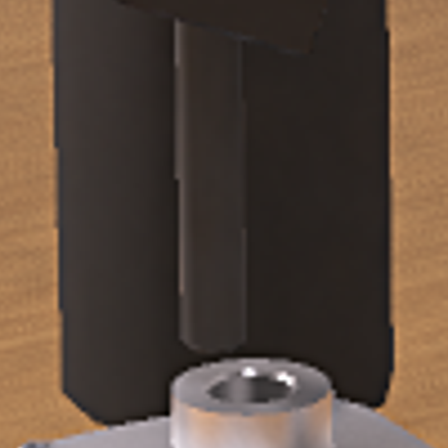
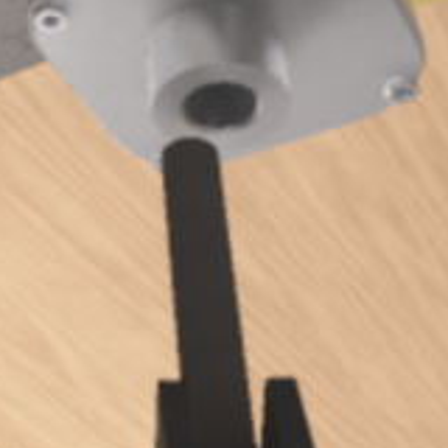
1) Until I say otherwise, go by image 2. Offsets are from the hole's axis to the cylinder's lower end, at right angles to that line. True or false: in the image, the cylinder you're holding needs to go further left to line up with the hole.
False
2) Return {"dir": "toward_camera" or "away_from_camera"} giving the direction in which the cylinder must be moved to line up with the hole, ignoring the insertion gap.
{"dir": "toward_camera"}
